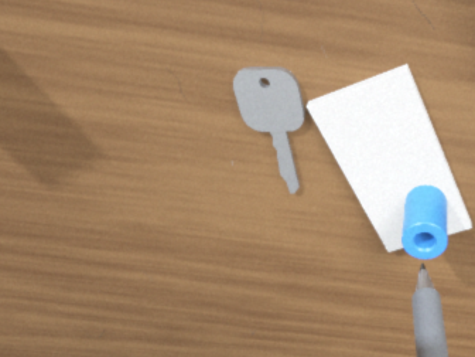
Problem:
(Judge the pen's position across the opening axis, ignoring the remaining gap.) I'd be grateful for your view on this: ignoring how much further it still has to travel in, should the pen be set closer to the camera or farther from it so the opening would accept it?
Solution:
farther

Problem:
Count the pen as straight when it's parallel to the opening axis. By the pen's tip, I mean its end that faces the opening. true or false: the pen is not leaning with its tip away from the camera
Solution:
false

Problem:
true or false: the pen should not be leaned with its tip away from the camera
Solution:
true

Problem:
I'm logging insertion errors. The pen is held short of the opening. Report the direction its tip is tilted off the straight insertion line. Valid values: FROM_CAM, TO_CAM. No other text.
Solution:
FROM_CAM

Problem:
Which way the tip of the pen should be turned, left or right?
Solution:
It should be turned to the right.

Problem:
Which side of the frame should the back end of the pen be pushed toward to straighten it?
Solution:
Left
